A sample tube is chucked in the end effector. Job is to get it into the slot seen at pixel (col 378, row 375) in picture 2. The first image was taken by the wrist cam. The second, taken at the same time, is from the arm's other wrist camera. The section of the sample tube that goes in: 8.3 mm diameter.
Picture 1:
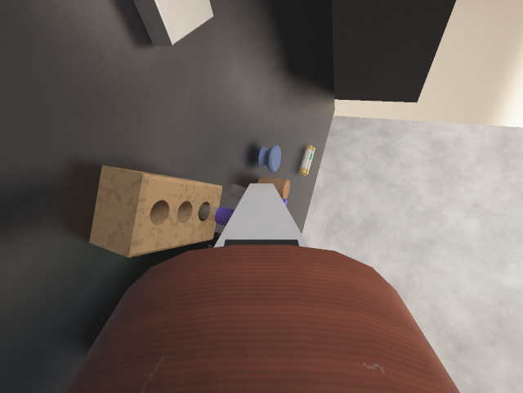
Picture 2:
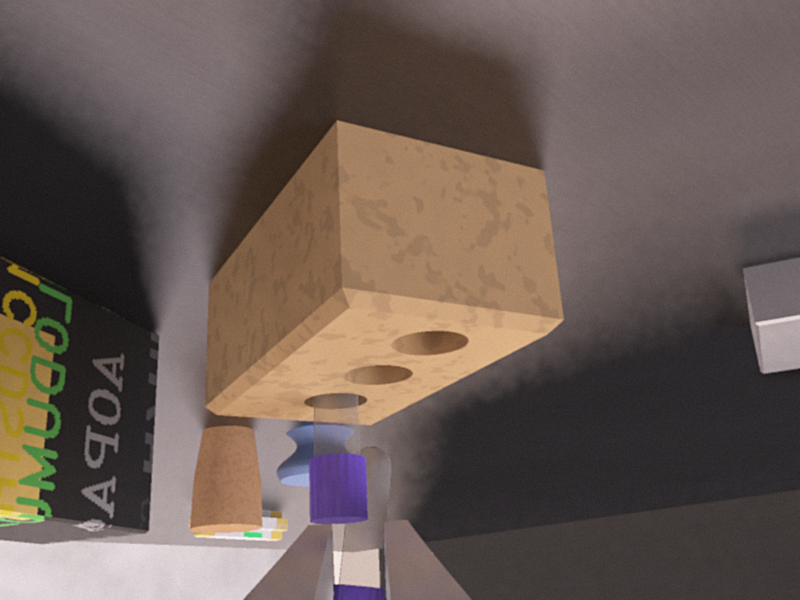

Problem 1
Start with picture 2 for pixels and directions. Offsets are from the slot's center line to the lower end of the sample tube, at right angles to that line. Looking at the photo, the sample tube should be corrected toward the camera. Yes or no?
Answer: Yes
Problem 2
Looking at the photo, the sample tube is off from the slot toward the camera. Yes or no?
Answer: No
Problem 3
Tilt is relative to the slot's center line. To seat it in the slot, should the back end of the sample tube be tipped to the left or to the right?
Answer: right
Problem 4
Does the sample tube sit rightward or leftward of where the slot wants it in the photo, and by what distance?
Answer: Leftward, 2 mm
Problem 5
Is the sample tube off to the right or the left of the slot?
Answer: It's off to the left.
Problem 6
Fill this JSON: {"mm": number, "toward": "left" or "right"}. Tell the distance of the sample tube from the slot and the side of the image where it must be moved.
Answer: {"mm": 2, "toward": "right"}
